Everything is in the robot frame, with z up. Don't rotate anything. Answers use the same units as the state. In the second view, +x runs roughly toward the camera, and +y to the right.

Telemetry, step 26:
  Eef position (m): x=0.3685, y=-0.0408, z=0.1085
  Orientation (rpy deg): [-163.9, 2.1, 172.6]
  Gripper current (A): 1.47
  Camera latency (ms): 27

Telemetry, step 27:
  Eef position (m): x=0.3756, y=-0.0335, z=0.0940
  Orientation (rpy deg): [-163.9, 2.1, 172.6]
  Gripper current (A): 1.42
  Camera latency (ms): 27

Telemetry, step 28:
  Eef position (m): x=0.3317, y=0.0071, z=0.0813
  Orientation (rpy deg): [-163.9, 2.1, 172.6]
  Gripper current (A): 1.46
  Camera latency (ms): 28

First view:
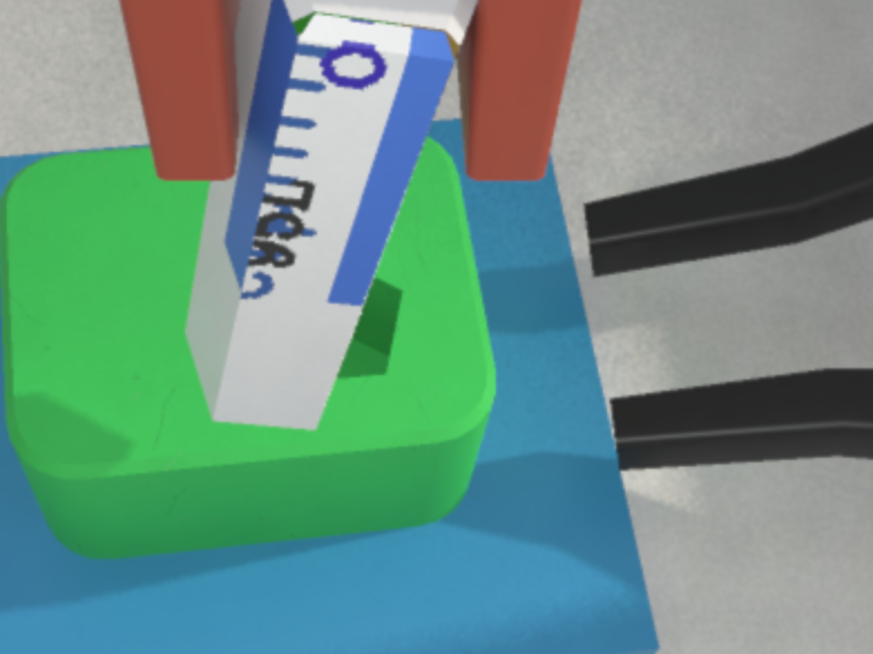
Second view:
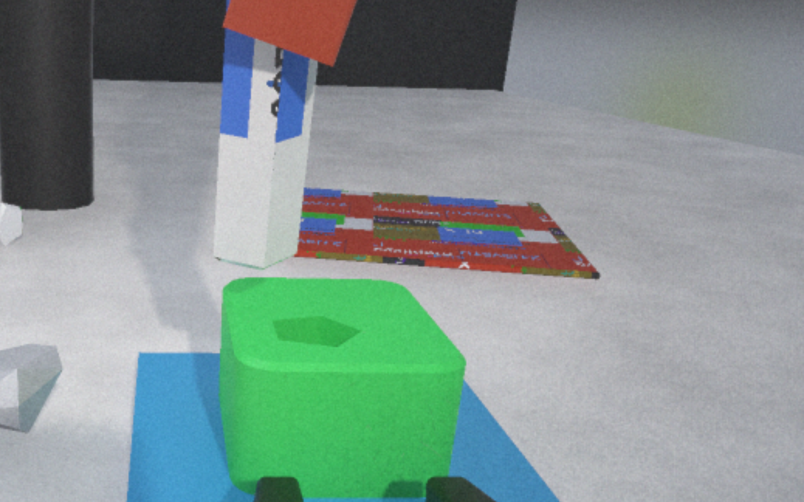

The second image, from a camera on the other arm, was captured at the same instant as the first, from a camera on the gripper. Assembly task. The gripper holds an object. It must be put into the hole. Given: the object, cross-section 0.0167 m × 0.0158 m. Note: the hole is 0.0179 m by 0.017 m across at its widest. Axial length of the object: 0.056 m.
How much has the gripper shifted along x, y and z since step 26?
x=-0.0368, y=0.0479, z=-0.0272
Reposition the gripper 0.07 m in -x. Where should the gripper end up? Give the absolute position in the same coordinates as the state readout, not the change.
x=0.2617, y=0.0071, z=0.0813
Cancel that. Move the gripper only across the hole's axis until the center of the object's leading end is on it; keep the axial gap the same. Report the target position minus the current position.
x=0.0084, y=0.0120, z=0.0000
